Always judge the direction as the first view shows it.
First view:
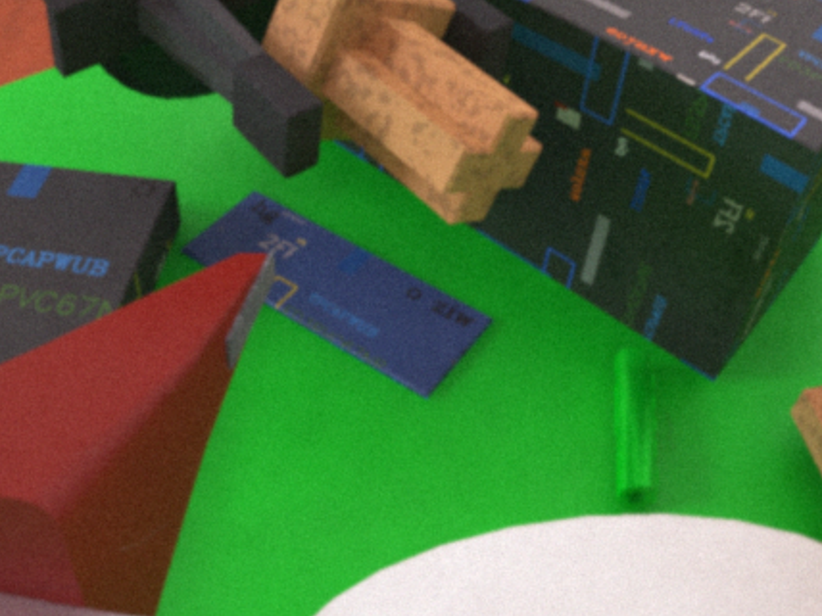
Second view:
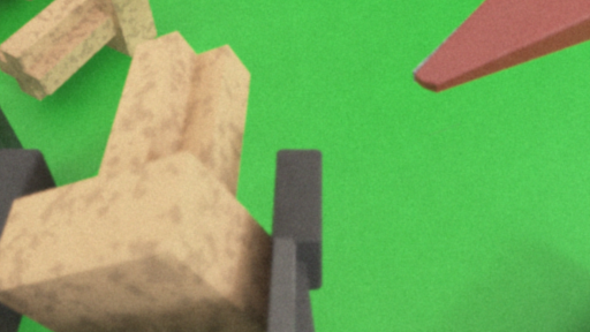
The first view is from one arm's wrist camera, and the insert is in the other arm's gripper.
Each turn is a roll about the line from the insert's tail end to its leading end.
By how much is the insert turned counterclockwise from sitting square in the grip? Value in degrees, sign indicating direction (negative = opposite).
-24
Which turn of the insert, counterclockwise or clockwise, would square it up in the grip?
counterclockwise
